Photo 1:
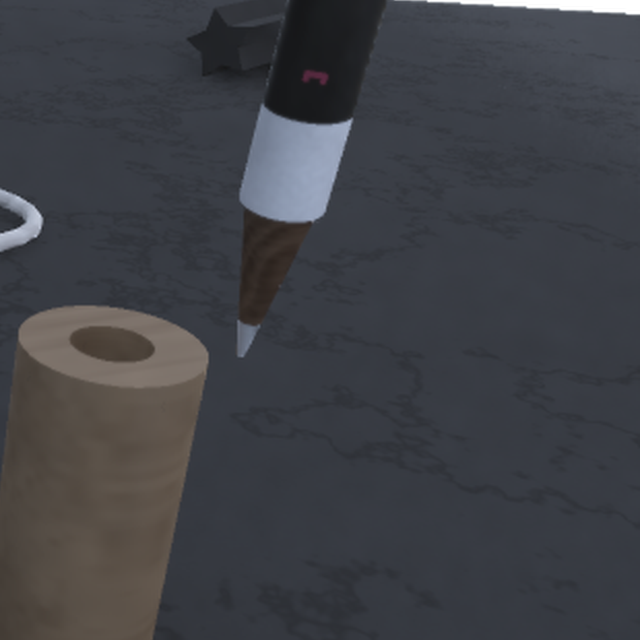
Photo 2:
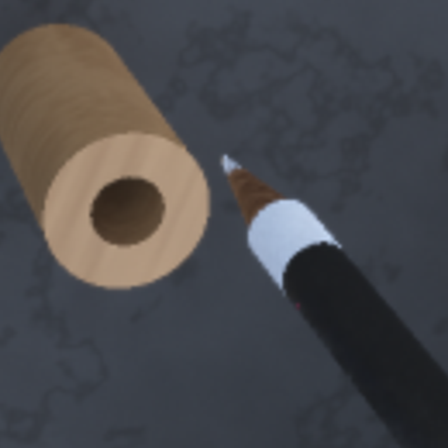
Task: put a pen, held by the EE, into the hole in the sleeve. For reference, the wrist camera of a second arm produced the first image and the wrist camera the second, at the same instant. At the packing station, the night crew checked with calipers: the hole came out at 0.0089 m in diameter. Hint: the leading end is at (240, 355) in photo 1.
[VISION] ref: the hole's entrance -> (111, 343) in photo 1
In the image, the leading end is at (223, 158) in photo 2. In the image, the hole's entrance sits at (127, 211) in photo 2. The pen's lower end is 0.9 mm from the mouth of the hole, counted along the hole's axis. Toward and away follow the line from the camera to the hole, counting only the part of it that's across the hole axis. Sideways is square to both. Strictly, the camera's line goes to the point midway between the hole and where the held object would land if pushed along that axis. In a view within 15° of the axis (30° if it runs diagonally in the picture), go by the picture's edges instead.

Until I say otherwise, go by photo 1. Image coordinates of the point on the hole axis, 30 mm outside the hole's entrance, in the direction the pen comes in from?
(157, 59)
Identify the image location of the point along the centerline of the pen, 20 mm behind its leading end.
(288, 179)
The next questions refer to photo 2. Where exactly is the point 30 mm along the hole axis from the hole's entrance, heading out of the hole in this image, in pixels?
(193, 321)
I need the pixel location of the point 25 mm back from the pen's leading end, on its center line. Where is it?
(307, 263)
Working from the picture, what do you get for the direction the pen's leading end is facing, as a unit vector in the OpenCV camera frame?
[-0.47, -0.44, 0.77]
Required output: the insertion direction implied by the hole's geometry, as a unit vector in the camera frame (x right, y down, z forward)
[-0.39, -0.34, 0.86]
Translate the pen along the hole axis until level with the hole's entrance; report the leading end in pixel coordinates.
(221, 155)
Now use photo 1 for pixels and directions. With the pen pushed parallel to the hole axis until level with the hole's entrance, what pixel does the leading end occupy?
(238, 363)
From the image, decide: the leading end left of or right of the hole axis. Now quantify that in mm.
12.8 mm right
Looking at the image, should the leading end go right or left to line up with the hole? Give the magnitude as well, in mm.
12.8 mm left
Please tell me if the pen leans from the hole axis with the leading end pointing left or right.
left
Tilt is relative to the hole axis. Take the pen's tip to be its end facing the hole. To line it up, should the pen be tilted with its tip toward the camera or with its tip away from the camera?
Tilt it 9° with its tip toward the camera.
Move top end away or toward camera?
away
